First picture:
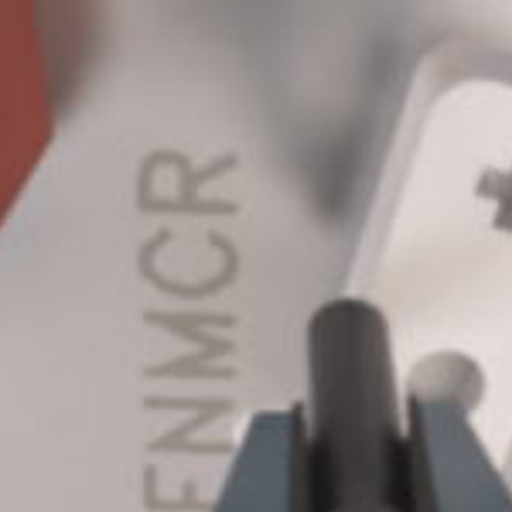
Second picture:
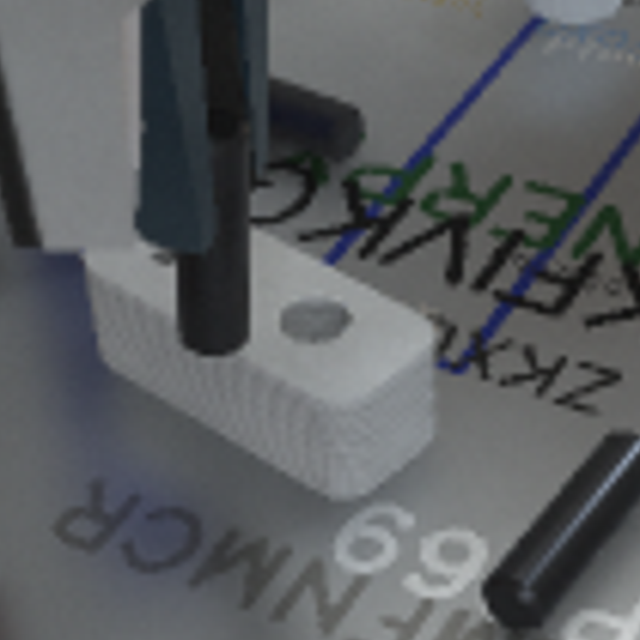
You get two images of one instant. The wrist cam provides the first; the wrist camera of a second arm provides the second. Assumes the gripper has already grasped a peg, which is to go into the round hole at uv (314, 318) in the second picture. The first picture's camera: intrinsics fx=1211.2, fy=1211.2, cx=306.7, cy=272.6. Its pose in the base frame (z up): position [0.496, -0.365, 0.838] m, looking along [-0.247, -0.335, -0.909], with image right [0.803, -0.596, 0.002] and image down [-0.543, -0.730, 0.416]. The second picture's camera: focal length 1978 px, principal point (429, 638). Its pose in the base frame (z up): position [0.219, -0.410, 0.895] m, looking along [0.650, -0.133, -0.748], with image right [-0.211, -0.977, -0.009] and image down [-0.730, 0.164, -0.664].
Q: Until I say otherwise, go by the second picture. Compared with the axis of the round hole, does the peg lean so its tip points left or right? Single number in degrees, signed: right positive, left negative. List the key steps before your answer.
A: Tip at (214, 339)
30 mm back along its center line: (211, 180)
If it were straight, that would be at (195, 177)
The difference has a component of 15.8 px right
At about 7.06 px/mm, that's 15.8 / 7.06 = 2.2 mm
Its rear end leans asin(2.2 / 30) = 4° that way, so its tip points left
Answer: -4

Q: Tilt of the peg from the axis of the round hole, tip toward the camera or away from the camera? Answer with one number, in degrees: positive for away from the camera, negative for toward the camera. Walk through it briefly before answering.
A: Tip at (214, 339)
30 mm back along its center line: (211, 180)
If it were straight, that would be at (195, 177)
The difference has a component of 3.7 px toward the camera
At about 4.1 px/mm, that's 3.7 / 4.1 = 0.9 mm
Its rear end leans asin(0.9 / 30) = 2° that way, so its tip points away from the camera
Answer: 2

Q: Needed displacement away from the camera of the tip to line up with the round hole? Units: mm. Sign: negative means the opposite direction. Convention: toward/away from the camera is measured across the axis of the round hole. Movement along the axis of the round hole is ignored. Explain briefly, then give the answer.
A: The second picture: tip at (214, 339), round hole at (314, 318)
The first picture: tip at (347, 329), round hole at (446, 388)
Let g be the gap along the axis, d the offset away from the second picture's camera, and s the offset to the right in the second picture
s ≈ -15.7 mm
In the second picture it looks -2.4 mm out along the axis: 0.78 g + 0.63 d + 0.02 s = -2.4
In the first picture it looks -10.8 mm across the axis (right is positive): 0.95 d + 0.31 s = -10.8
Solving: g = 2.4 mm, d = -6.2 mm
Answer: 6.2
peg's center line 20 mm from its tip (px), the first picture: (355, 420)
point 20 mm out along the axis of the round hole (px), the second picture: (306, 213)
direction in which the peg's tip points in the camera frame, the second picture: [-0.07, 0.65, 0.76]
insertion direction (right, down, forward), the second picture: [0.01, 0.66, 0.75]
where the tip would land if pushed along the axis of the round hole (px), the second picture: (215, 351)
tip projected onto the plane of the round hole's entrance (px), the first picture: (346, 320)
